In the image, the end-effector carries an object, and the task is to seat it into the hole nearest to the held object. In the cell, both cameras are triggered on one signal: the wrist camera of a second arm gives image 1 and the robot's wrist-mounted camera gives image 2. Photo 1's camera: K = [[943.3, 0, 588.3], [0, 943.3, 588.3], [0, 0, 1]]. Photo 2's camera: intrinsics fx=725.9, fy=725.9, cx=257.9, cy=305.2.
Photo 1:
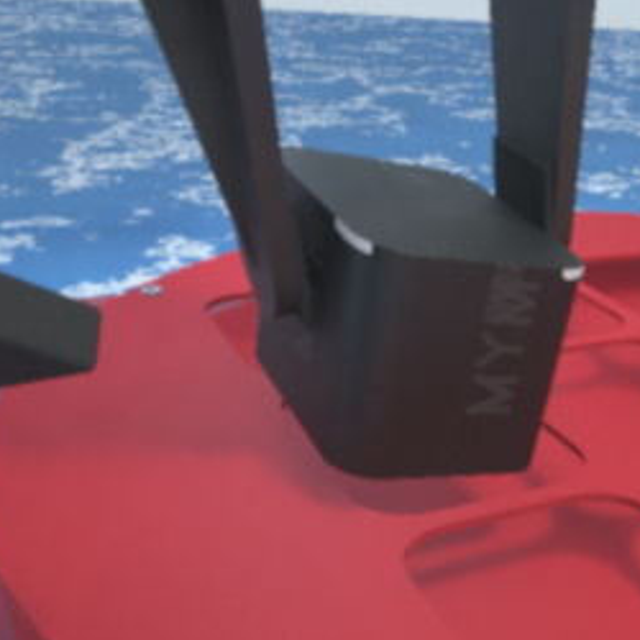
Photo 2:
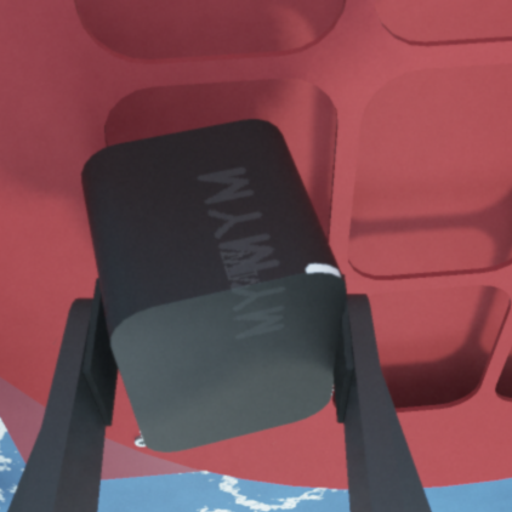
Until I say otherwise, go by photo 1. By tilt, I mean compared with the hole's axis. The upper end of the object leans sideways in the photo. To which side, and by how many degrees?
Right, 11°
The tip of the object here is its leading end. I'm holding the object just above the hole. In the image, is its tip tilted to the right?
No
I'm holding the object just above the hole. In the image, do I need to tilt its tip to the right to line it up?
Yes
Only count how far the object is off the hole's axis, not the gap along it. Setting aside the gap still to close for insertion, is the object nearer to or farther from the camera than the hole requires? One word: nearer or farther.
nearer
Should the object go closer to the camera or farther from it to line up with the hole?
Farther
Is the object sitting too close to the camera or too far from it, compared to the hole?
Too close
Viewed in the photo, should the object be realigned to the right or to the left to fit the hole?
Right
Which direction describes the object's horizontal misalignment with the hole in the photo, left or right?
Left
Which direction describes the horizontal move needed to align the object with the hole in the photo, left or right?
Right
